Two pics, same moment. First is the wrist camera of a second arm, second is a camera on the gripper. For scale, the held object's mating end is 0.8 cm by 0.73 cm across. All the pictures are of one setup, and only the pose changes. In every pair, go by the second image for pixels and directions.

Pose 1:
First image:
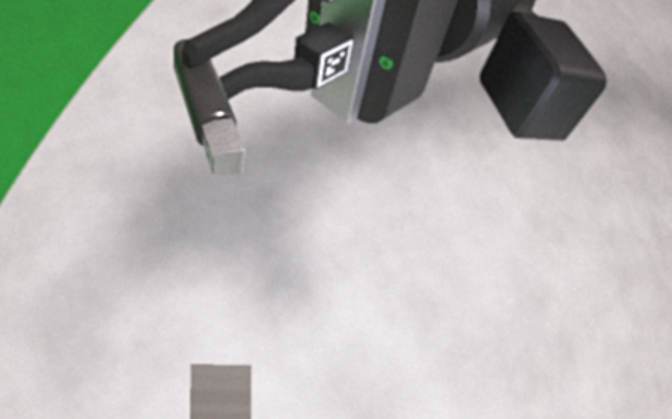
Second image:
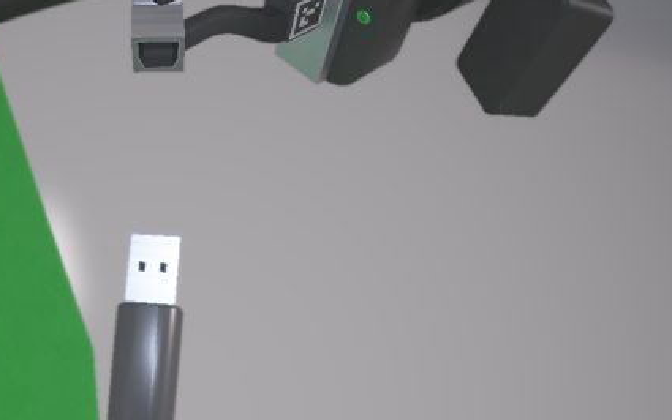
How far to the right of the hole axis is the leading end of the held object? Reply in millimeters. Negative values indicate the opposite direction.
-0.9
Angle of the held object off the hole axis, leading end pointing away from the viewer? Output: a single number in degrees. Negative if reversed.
-14
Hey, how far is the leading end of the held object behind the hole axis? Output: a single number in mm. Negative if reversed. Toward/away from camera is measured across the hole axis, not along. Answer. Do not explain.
-1.2
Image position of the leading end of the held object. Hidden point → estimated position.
(157, 240)

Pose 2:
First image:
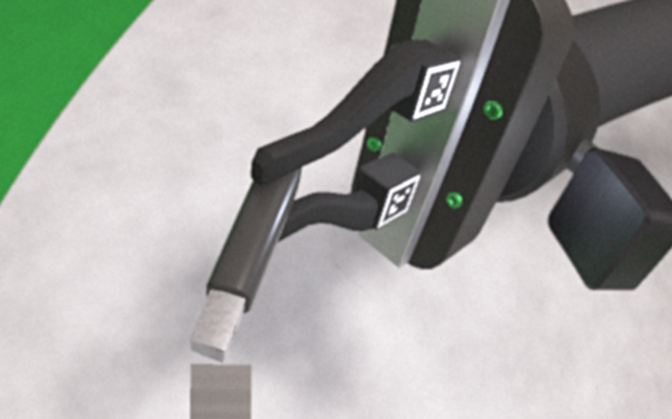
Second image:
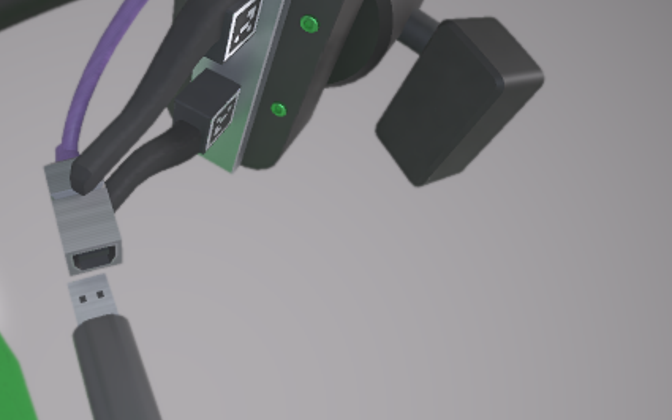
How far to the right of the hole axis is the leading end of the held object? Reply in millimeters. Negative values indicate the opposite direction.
-2.8
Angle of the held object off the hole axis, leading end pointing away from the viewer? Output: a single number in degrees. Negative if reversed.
20
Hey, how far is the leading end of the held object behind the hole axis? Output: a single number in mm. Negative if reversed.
2.7
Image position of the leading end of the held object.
(88, 289)
